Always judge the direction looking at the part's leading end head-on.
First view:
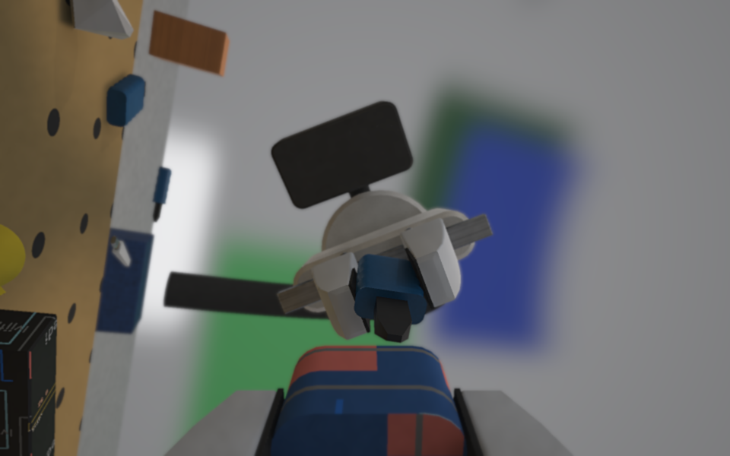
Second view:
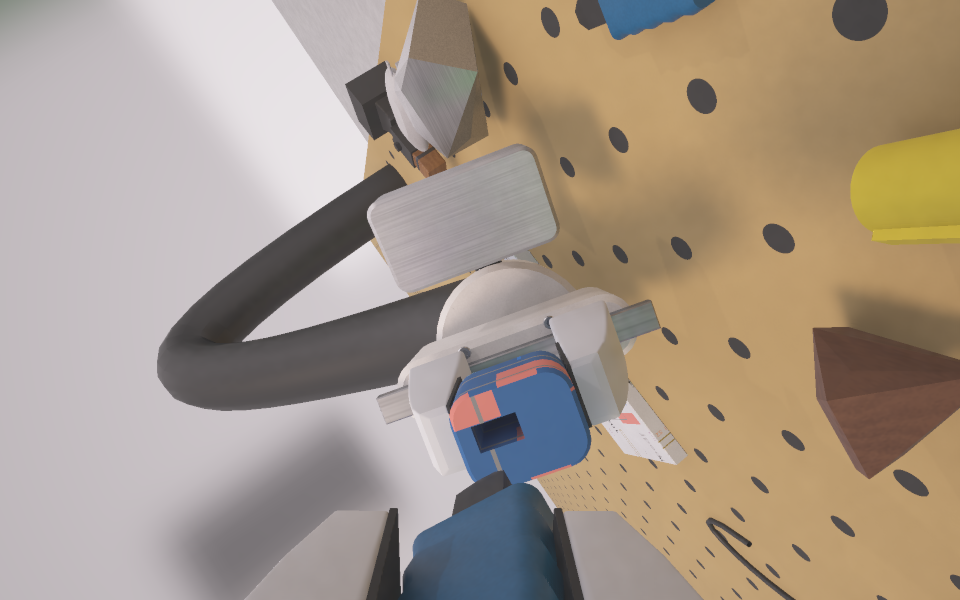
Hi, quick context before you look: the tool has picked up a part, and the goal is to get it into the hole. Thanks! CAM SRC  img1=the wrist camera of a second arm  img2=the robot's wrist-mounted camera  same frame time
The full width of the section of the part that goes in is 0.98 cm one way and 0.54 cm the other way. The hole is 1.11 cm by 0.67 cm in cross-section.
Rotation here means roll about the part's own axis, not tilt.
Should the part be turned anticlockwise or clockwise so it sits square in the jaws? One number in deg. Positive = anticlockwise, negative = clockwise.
29.9

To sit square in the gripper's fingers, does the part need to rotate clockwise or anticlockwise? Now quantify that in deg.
29.9° anticlockwise
